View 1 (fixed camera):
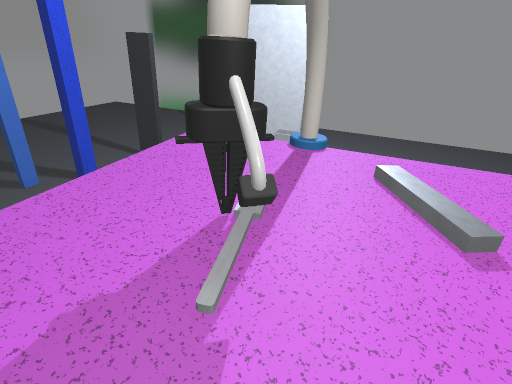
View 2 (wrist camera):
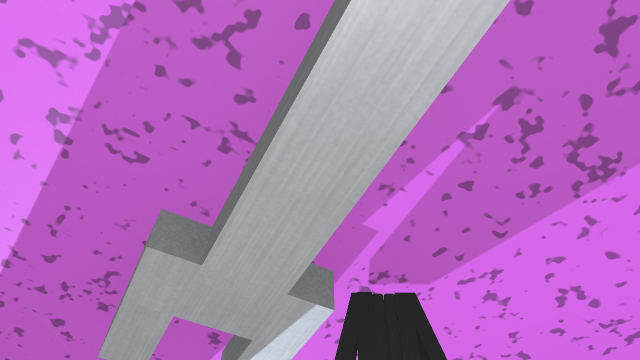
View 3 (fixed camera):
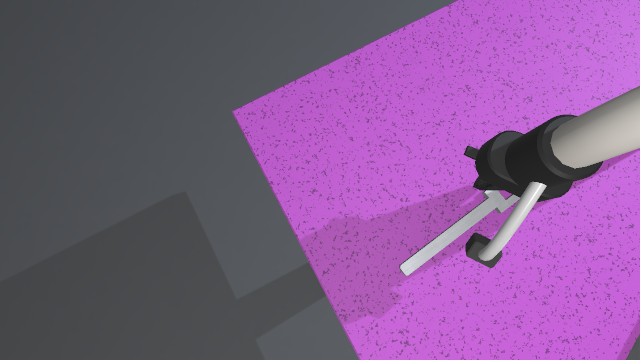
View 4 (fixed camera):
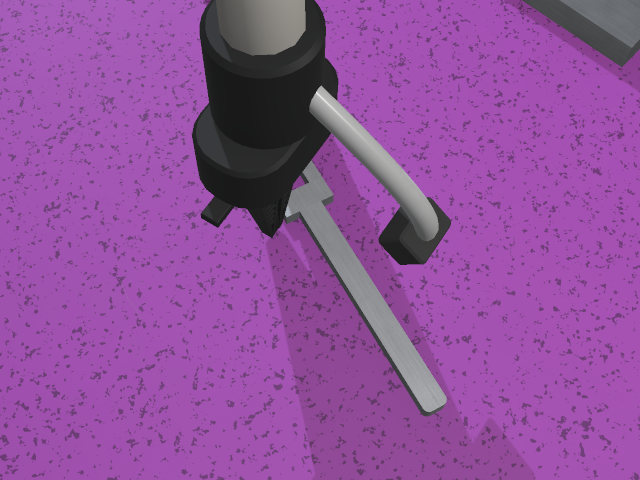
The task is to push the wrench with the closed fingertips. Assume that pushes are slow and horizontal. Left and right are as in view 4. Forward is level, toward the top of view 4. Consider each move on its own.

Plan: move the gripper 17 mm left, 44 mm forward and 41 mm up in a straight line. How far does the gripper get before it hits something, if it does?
All the way

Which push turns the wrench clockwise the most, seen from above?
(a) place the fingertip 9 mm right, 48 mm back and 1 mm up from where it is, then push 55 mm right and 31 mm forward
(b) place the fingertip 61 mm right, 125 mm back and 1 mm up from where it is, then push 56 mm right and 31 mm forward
(a)

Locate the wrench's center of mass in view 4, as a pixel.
[348, 270]

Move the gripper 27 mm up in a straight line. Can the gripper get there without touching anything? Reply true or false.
true

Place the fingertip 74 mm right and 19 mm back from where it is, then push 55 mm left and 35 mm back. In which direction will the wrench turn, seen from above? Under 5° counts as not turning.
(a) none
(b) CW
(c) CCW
b

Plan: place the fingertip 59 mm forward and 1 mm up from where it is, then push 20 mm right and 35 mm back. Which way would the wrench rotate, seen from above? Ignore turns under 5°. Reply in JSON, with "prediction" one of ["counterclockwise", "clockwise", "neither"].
{"prediction": "neither"}
